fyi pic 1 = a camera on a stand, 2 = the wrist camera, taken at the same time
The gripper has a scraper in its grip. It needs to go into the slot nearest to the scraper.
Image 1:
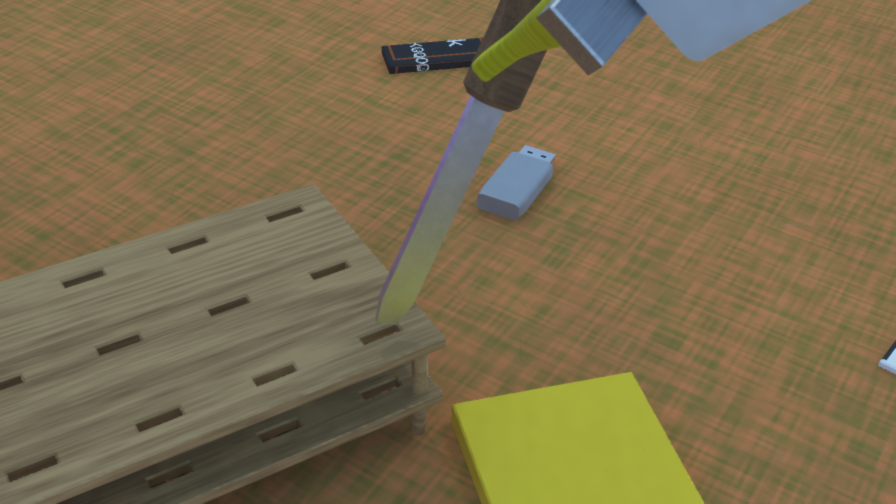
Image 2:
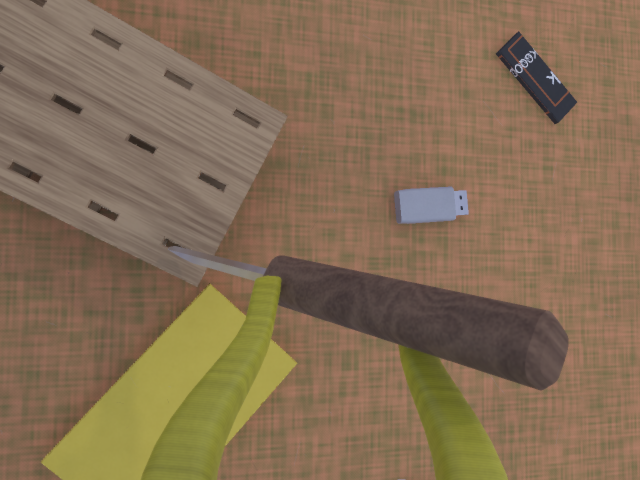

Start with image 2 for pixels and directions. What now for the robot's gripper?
Swing the scraper's rear end 30° to the left and 8° toward the top of the picture, pivoting on its tip. Turn it 3° anticlockwise, as seen from its rear end. Shift the scraper 2 mm toward the top of the picture. Then guide it straight in.
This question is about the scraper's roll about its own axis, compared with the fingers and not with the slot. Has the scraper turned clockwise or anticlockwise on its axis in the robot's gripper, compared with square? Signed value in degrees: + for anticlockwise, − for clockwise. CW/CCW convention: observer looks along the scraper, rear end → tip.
-30
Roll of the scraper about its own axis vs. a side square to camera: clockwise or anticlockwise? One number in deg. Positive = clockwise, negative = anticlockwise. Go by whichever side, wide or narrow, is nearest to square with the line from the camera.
15
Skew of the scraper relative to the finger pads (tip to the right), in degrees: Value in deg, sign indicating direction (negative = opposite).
-45
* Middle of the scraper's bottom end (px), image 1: x=385, y=322
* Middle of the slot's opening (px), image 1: x=380, y=333
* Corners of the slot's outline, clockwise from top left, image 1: x=359, y=336, x=395, y=322, x=401, y=329, x=364, y=343
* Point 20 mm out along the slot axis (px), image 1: x=380, y=281
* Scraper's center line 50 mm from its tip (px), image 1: x=457, y=168
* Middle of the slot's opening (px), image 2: x=176, y=247
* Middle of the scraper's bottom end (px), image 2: x=174, y=252
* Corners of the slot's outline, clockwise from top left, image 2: x=165, y=237, x=191, y=250, x=187, y=257, x=161, y=244
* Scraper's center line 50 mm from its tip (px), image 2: x=242, y=270
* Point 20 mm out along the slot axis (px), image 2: x=174, y=245
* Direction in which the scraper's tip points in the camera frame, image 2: [-0.68, -0.11, 0.73]
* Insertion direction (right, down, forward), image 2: [-0.23, 0.05, 0.97]
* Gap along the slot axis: 6 mm
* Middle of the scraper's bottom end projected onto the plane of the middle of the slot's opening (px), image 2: x=175, y=252
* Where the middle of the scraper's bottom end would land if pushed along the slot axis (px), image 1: x=385, y=336
